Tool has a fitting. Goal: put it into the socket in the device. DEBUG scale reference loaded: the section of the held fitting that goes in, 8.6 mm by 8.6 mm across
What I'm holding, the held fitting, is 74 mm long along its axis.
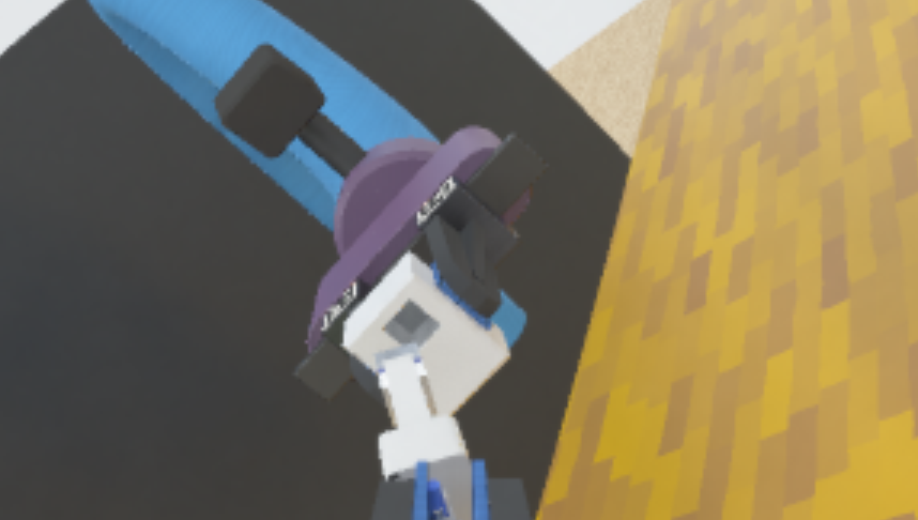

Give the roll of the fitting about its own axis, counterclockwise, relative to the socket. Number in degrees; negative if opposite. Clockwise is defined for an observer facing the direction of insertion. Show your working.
Across its tip, its midline runs from [384, 365] to [413, 357]
Matched to the socket, that would run from [389, 372] to [409, 350]
So it's rolled about 33° clockwise
Answer: -33
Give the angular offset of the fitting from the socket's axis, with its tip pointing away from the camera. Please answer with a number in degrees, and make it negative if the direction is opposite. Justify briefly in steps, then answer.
If it were straight, the fitting would be seen about 21° from end-on
It's seen about 25° from end-on
Its tail end leans 25 - 21 = 4° away from the camera, so its tip points toward the camera
Answer: -4
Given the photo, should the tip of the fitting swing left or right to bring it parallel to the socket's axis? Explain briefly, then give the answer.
Tip at [399, 361]
50 mm back along its center line: [434, 490]
If it were straight, that would be at [405, 475]
The difference has a component of 27.8 px right
At about 6.44 px/mm, that's 27.8 / 6.44 = 4.3 mm
Its tail end leans asin(4.3 / 50) = 5° that way, so its tip points left
Answer: right
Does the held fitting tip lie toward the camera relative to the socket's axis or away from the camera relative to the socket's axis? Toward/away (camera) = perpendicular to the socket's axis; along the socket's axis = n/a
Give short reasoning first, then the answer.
Tip at [399, 361], socket at [411, 327]
Gap along the axis ≈ 30.3 mm
Pushed straight in, it lands at [397, 315]
Its miss has a component of 13.1 px toward the camera
Scale that way ≈ 4.09 px/mm
Offset = 13.1 / 4.09 = 3.2 mm
Answer: toward
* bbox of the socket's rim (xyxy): [382, 299, 441, 355]
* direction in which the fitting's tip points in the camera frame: [-0.15, -0.44, 0.88]
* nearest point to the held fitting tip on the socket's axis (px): [416, 375]
